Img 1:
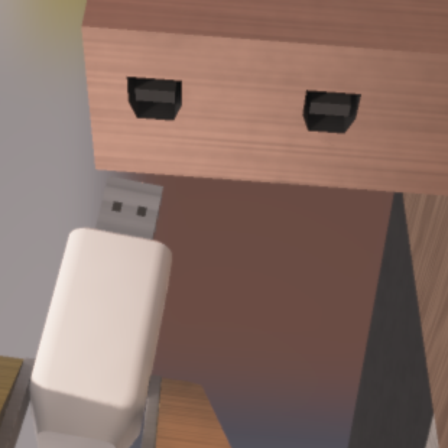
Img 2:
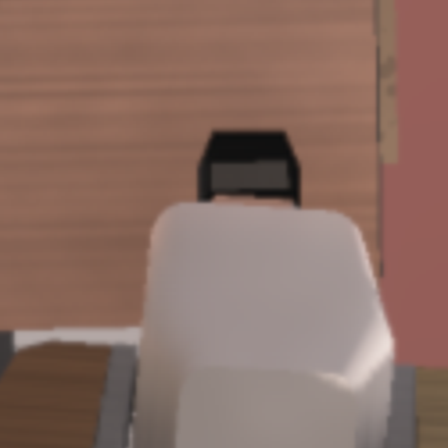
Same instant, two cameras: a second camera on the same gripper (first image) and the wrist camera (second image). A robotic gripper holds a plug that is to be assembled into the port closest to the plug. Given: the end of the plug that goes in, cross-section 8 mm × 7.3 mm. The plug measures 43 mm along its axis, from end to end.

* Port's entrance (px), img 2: x=248, y=178
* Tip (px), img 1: x=134, y=197
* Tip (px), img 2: x=249, y=247
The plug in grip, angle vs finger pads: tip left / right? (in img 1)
Right
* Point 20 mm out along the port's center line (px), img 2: x=237, y=237
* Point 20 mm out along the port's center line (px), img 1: x=142, y=189
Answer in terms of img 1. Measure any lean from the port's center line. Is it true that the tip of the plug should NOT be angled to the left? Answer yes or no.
no
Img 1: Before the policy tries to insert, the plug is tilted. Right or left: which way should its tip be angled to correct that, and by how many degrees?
Left, 3.5 degrees
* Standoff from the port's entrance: 21.9 mm
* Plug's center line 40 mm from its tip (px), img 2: x=263, y=424
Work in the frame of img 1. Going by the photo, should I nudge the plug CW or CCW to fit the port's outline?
Nudge it 5.8° CCW.
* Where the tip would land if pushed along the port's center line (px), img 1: x=148, y=97
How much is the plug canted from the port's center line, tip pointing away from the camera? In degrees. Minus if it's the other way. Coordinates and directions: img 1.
-0.9
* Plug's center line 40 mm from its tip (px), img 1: x=81, y=430
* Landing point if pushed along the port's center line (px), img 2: x=260, y=180
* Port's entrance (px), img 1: x=154, y=99
